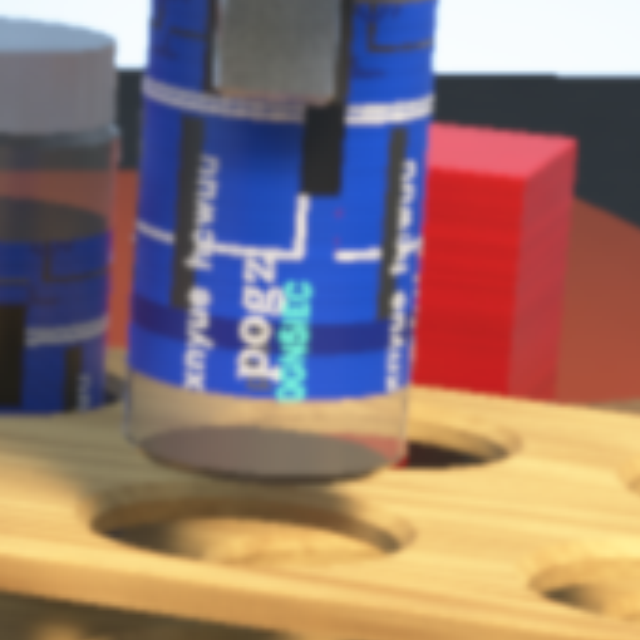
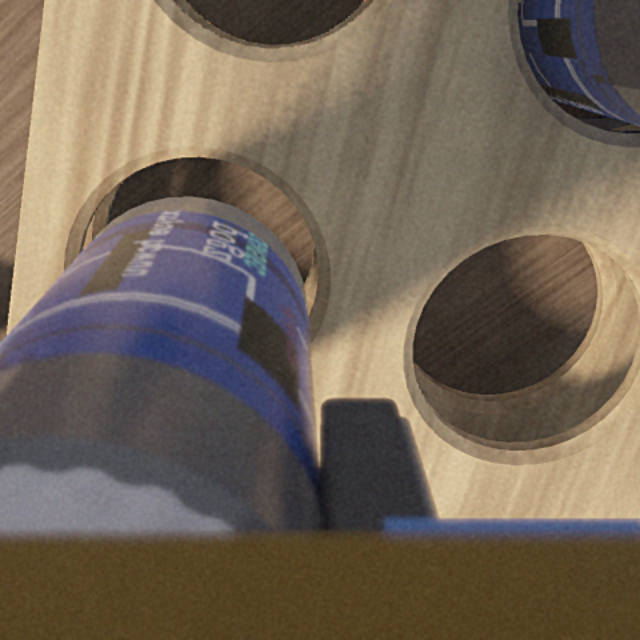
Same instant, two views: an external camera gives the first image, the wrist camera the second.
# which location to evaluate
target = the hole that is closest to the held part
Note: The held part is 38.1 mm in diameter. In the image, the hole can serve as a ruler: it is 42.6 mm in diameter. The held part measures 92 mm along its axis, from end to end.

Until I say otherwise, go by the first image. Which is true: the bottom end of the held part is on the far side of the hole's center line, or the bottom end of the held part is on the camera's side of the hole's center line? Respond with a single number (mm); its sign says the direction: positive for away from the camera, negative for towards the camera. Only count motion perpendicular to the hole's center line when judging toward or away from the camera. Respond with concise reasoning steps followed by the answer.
The first image: leading end at [262, 455], hole at [245, 521]
The second image: leading end at [191, 308], hole at [197, 281]
Let g be the gap along the axis, d the offset away from the first image's camera, and s the offset to the right in the first image
s ≈ 1.7 mm
In the first image it looks 9.2 mm out along the axis: 0.97 g + 0.24 d = 9.2
In the second image it looks 0.5 mm across the axis (right is positive): 0.92 d + 0.4 s = 0.5
Solving: g = 9.5 mm, d = -0.2 mm
Answer: -0.2
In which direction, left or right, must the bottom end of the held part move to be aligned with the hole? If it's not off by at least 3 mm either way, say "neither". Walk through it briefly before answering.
Leading end at [262, 455], hole at [245, 521]
Gap along the axis ≈ 9.5 mm
Pushed straight in, it lands at [258, 523]
Its miss has a component of 12.6 px right
Scale that way ≈ 7.4 px/mm
Offset = 12.6 / 7.4 = 1.7 mm
Answer: neither
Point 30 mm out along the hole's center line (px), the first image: [260, 304]
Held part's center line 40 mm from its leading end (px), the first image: [283, 162]
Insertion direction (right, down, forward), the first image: [-0.06, 0.97, 0.24]
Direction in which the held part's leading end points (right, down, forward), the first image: [-0.06, 0.97, 0.24]
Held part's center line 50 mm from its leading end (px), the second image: [138, 468]
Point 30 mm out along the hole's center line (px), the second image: [175, 346]
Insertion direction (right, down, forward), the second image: [0.00, -0.34, 0.94]
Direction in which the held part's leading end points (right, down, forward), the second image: [0.00, -0.34, 0.94]
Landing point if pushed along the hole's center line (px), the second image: [197, 290]
